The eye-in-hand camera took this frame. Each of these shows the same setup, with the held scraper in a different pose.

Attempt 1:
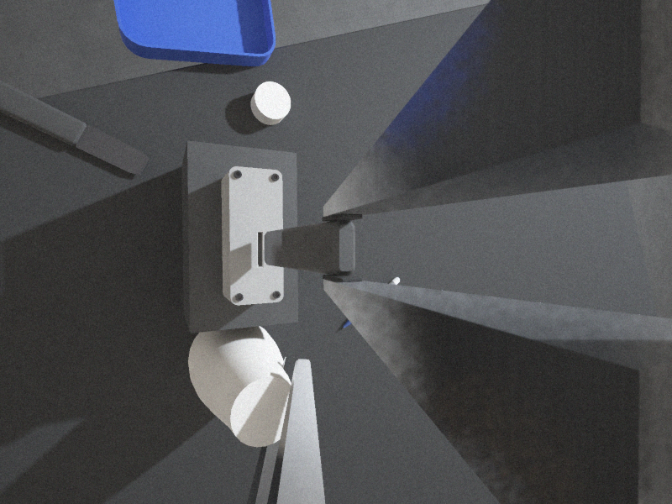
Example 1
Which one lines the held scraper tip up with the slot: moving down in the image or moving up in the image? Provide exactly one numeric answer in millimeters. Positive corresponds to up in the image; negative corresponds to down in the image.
-1

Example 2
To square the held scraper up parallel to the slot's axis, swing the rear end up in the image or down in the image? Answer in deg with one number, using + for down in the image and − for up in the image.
0
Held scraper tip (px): (264, 248)
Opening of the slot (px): (260, 249)
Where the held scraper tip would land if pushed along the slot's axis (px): (262, 248)
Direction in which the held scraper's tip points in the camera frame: [-0.44, -0.01, 0.90]

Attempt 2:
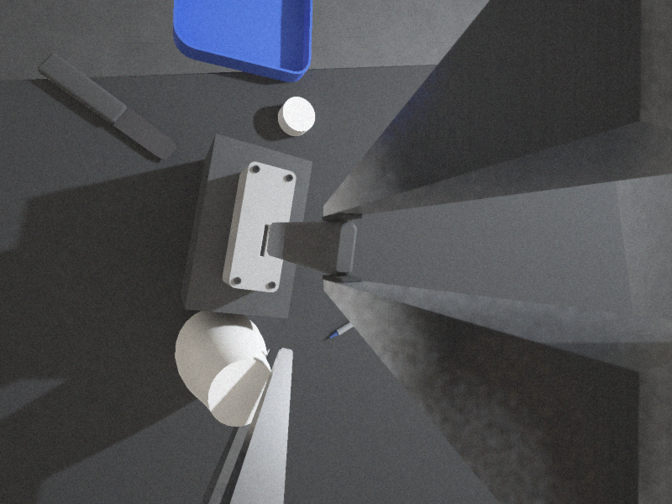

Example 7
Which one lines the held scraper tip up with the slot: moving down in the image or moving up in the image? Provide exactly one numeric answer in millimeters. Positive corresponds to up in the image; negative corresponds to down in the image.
-1

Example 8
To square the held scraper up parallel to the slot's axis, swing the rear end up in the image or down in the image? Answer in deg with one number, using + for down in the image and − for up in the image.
-3
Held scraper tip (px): (268, 238)
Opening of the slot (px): (264, 240)
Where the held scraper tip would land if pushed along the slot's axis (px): (260, 239)
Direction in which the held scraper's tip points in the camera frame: [-0.42, -0.07, 0.91]

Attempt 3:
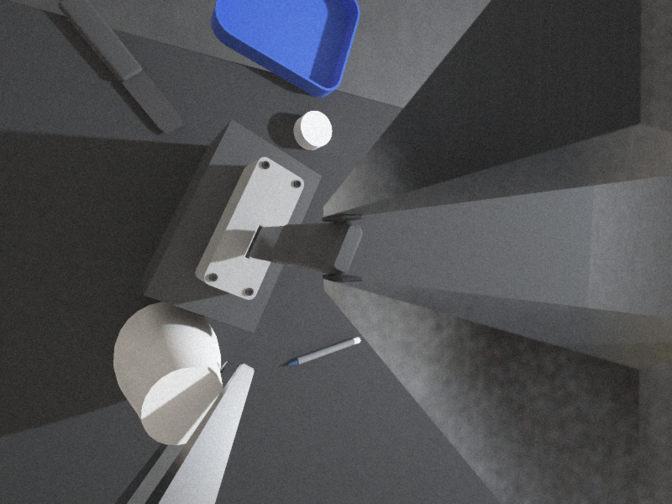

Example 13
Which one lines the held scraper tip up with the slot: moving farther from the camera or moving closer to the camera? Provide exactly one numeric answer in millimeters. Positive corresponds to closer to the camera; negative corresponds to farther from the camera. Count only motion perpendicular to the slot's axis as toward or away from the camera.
0

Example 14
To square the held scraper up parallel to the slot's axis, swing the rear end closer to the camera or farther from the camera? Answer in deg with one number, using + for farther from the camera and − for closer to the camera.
0
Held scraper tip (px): (255, 242)
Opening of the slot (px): (254, 241)
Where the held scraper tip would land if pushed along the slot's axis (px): (254, 242)
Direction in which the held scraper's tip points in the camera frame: [-0.50, -0.04, 0.87]

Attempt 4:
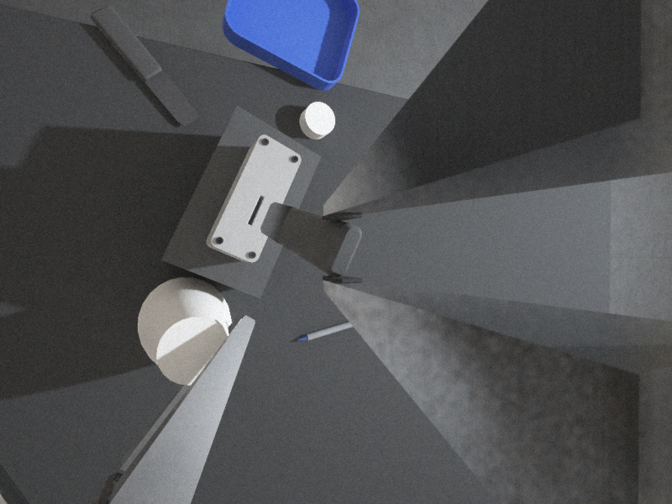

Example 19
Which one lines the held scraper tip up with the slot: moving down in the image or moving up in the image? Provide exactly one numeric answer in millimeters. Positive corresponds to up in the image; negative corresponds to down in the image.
7

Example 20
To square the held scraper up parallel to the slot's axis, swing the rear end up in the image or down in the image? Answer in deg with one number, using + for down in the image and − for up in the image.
-11
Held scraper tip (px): (265, 216)
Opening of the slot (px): (255, 210)
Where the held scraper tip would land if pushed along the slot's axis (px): (255, 219)
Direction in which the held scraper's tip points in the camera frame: [-0.43, -0.20, 0.88]

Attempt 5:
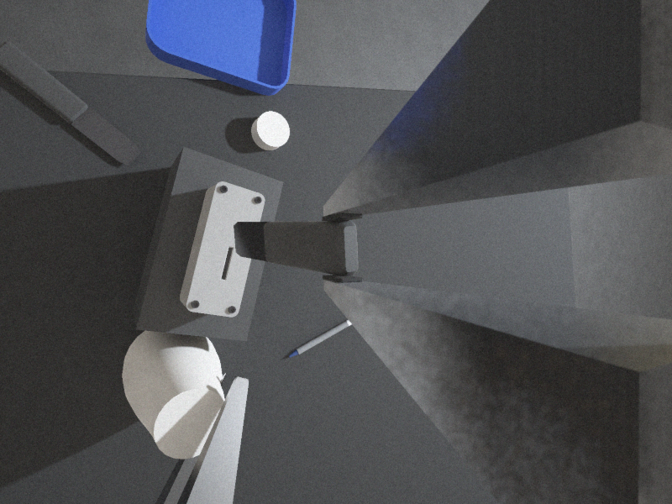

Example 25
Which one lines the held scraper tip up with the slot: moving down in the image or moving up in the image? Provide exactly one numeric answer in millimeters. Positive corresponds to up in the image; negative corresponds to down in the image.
-18

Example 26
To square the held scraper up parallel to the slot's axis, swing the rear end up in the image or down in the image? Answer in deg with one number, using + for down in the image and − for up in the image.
-2
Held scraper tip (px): (235, 238)
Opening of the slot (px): (227, 263)
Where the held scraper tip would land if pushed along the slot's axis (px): (225, 238)
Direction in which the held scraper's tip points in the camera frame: [-0.60, -0.06, 0.80]

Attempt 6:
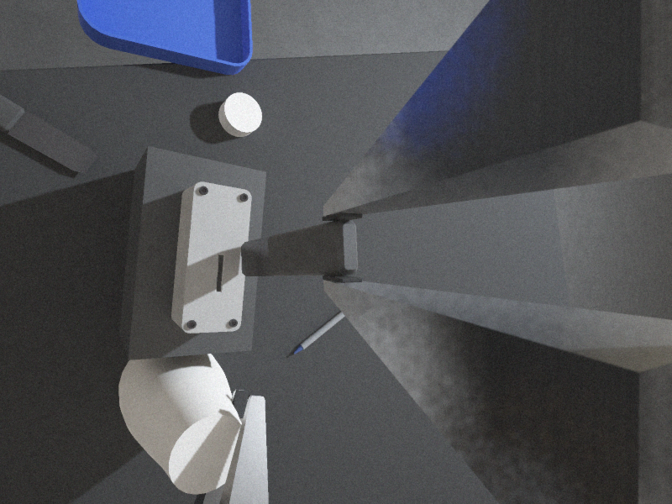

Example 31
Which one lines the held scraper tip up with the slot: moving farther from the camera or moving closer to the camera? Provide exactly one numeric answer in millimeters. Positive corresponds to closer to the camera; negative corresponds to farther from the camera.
12
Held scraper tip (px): (241, 259)
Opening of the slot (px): (220, 273)
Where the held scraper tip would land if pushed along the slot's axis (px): (241, 259)
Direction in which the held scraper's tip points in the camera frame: [-0.57, 0.06, 0.82]

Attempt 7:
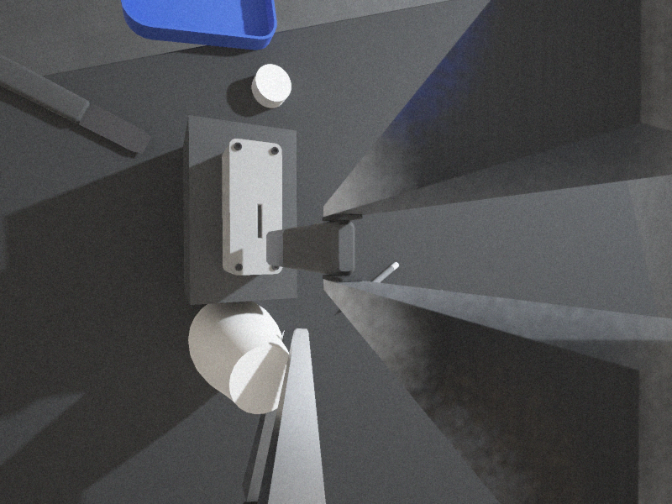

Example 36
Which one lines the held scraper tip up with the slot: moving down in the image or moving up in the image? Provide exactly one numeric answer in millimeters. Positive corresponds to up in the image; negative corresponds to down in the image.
19

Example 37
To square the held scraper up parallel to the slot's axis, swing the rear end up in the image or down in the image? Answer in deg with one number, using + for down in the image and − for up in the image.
0
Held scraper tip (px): (266, 248)
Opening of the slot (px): (259, 221)
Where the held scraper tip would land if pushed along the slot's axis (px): (263, 248)
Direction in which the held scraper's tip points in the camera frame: [-0.43, -0.01, 0.90]
